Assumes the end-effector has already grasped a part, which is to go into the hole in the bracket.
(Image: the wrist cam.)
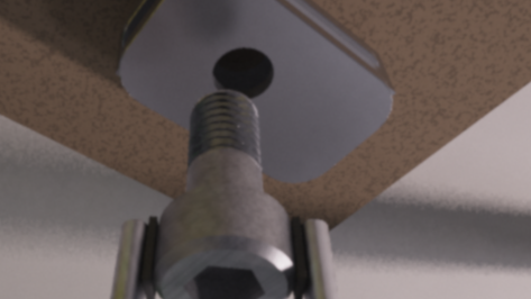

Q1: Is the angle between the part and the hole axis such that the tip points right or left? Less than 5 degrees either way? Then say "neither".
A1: neither
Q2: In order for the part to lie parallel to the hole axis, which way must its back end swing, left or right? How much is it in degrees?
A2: 3 degrees right
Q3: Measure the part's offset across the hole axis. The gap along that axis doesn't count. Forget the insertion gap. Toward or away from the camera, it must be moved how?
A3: Away from the camera
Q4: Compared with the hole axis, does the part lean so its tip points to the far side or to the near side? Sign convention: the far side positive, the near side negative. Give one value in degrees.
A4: 2
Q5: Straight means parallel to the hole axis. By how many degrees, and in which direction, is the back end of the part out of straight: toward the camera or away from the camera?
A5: 2°, toward the camera
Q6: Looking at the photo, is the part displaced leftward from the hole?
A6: Yes
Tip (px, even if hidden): (224, 116)
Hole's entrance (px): (243, 74)
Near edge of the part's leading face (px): (220, 90)
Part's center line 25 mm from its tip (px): (224, 175)
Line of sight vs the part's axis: 37 degrees
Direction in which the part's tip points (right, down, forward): [0.00, -0.71, 0.70]
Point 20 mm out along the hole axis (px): (248, 112)
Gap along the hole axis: 27.7 mm
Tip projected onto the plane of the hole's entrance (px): (219, 63)
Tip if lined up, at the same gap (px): (250, 128)
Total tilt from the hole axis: 3 degrees
